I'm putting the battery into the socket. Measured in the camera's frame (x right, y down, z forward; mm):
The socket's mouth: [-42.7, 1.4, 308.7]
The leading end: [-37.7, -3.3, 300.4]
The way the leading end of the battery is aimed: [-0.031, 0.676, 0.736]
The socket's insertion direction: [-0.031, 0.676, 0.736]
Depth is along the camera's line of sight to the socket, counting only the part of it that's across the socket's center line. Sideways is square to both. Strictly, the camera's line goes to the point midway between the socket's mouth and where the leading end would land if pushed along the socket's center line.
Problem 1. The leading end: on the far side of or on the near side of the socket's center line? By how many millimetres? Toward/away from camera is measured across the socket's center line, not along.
2.9 mm to the near side
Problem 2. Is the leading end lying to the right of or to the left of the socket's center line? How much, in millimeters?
4.3 mm right
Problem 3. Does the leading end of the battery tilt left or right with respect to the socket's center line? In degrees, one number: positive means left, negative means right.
0
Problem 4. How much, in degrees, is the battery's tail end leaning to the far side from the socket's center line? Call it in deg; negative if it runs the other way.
0
